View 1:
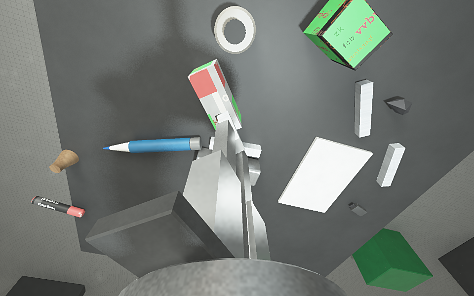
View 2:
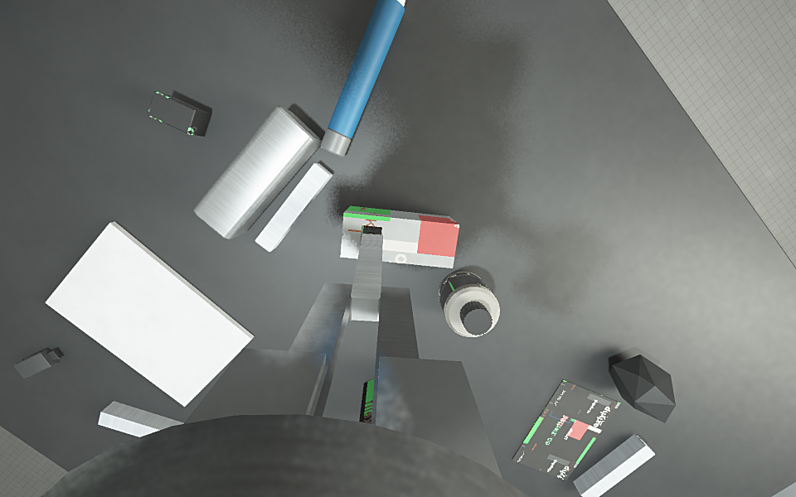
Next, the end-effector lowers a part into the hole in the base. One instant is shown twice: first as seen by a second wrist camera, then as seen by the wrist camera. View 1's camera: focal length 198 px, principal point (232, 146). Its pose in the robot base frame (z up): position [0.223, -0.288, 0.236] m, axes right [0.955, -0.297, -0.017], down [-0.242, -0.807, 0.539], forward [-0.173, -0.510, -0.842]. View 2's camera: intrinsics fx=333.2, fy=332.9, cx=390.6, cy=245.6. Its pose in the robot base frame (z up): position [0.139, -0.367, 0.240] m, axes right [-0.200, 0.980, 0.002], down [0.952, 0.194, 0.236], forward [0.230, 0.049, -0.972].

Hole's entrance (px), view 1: (222, 118)
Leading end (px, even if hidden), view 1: (224, 118)
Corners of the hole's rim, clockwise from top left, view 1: (214, 115), (225, 111), (230, 121), (219, 125)
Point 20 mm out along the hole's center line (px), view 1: (221, 127)
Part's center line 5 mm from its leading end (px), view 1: (225, 119)
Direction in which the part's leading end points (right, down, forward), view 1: [-0.15, -0.45, 0.88]
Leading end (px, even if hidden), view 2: (372, 243)
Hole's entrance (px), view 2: (371, 236)
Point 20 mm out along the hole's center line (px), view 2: (369, 243)
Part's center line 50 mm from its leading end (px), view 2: (367, 286)
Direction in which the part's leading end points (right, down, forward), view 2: [0.00, -0.42, 0.91]
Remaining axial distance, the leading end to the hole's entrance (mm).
Can't tell exactly from this far: about 0 to 21 mm. A closer look would settle it.
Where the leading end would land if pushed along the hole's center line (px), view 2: (372, 241)
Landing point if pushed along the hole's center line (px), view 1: (224, 116)
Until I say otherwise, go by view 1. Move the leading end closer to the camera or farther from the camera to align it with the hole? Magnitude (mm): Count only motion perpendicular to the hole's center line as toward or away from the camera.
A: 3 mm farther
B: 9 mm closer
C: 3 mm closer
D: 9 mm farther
A
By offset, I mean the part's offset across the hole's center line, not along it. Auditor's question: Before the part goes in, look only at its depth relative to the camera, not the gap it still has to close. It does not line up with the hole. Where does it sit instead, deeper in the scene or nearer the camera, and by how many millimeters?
Nearer the camera, 3 mm
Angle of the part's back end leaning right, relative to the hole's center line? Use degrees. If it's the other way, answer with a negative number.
+9
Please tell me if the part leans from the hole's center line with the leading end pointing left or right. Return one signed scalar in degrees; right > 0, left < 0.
-9
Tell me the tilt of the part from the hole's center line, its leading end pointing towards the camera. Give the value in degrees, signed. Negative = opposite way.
-7
